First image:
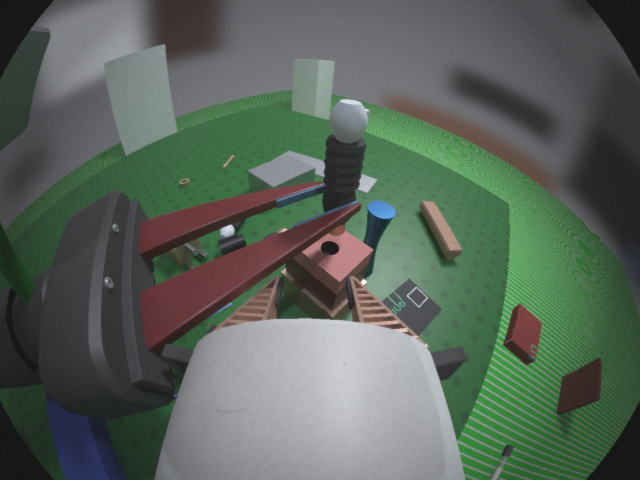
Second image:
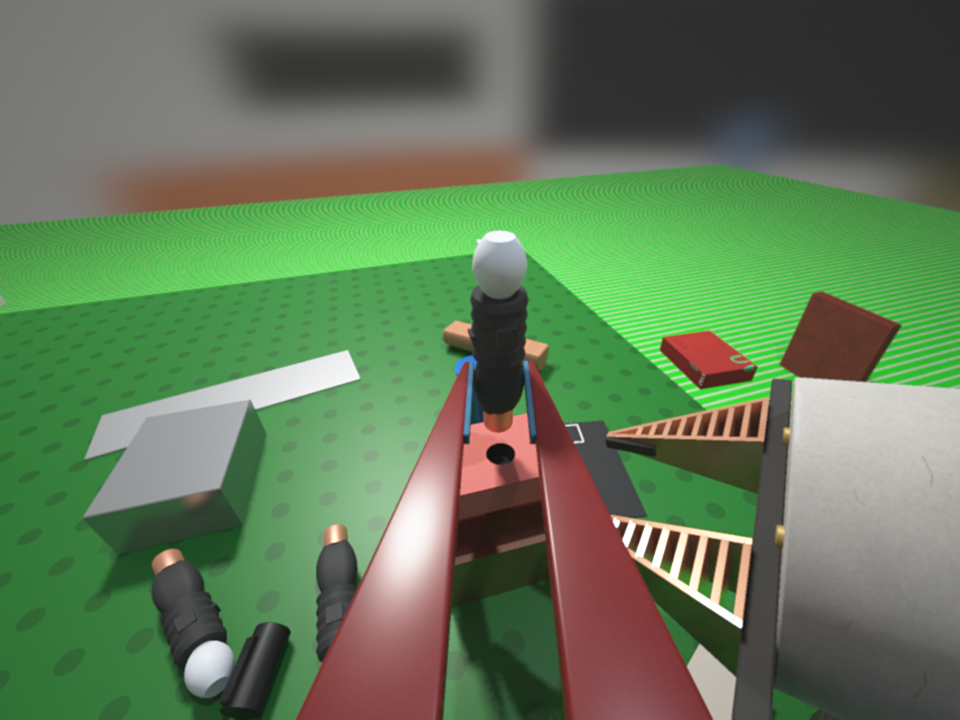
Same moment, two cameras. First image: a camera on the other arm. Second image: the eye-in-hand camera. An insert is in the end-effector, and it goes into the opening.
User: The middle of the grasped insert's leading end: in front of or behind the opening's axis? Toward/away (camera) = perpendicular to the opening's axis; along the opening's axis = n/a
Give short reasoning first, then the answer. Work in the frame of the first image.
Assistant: The first image: tip at [335, 229], opening at [329, 247]
The second image: tip at [498, 422], opening at [500, 453]
Let g be the gap along the axis, d the offset away from the first image's camera, and s the offset to the right in the first image
s ≈ 1.7 mm
In the first image it looks 12.9 mm out along the axis: 0.67 g + 0.74 d - 0.01 s = 12.9
In the second image it looks -0.9 mm across the axis (right is positive): -0.76 d + 0.64 s = -0.9
Solving: g = 16.4 mm, d = 2.6 mm
Answer: Behind
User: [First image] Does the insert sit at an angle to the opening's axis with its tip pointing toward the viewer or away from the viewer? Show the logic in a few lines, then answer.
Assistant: Tip at [335, 229]
50 mm back along its center line: [343, 162]
If it were straight, that would be at [346, 161]
The difference has a component of 1.8 px toward the viewer
At about 0.81 px/mm, that's 1.8 / 0.81 = 2.2 mm
Its top leans asin(2.2 / 50) = 3° that way, so its tip points away from the viewer
Answer: Away
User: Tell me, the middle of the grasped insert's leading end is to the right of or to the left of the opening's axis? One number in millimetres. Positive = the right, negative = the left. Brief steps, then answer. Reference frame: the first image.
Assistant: Tip at [335, 229], opening at [329, 247]
Gap along the axis ≈ 16.4 mm
Pushed straight in, it lands at [332, 245]
Its miss has a component of 2.4 px to the right
Scale that way ≈ 1.4 px/mm
Offset = 2.4 / 1.4 = 1.7 mm
Answer: 1.7
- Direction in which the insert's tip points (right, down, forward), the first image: [-0.04, 0.66, 0.75]
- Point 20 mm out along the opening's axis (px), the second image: [500, 421]
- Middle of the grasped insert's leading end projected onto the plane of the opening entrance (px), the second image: [498, 448]
